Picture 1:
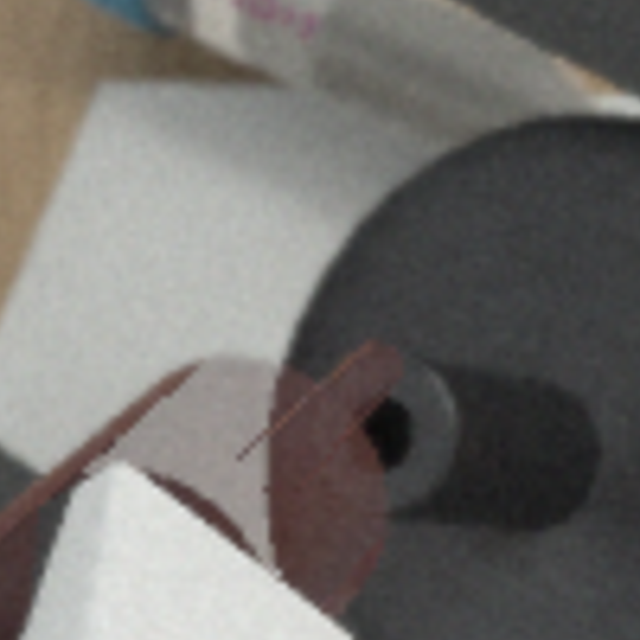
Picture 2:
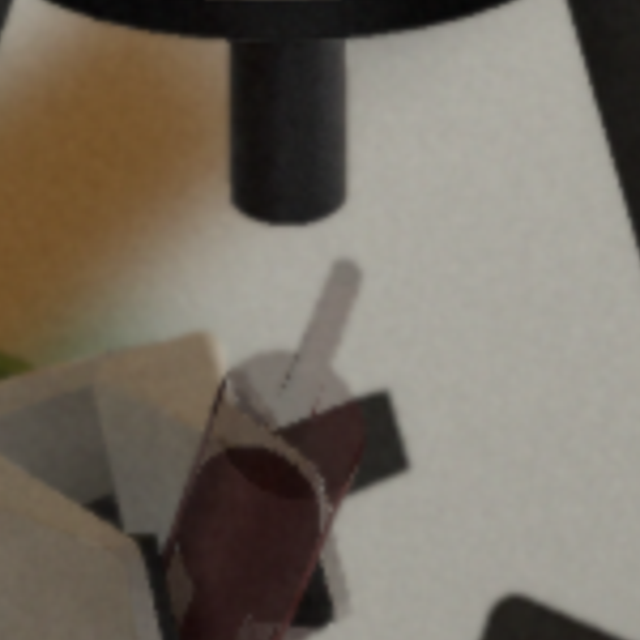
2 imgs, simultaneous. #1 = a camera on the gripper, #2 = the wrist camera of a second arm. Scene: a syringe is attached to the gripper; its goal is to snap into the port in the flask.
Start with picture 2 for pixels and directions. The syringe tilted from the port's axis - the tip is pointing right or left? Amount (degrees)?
Right, 14°
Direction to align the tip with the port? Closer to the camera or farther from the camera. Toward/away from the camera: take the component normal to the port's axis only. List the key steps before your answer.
Picture 2: tip at (347, 272), port at (288, 199)
Picture 1: tip at (378, 365), port at (380, 434)
Let g be the gap along the axis, d the offset away from picture 2's camera, and s the offset to the right in picture 2
s ≈ 5.2 mm
In picture 2 it looks 6.2 mm out along the axis: 0.89 g - 0.46 d + 0.01 s = 6.2
In picture 1 it looks 0.7 mm out along the axis: 0.51 g - 0.8 d - 0.33 s = 0.7
Solving: g = 8.0 mm, d = 2.1 mm
Answer: Closer
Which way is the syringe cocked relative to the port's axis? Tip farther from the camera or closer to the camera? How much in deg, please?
Closer, 22°
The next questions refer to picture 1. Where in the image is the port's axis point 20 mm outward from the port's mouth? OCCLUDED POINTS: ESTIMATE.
(198, 409)
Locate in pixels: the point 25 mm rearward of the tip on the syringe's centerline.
(227, 516)
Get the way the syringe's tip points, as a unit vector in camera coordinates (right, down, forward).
[0.41, -0.40, 0.82]
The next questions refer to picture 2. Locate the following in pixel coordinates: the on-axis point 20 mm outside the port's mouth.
(290, 412)
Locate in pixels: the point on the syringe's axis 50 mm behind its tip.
(227, 582)
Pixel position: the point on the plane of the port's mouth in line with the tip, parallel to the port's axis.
(347, 187)
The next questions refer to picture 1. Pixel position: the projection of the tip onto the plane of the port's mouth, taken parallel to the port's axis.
(446, 377)
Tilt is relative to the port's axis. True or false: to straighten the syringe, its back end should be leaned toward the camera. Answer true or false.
false
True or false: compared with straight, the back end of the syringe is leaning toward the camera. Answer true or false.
true
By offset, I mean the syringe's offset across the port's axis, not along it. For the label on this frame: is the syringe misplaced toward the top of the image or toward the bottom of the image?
Top
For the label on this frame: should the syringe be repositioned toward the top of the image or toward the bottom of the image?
Bottom
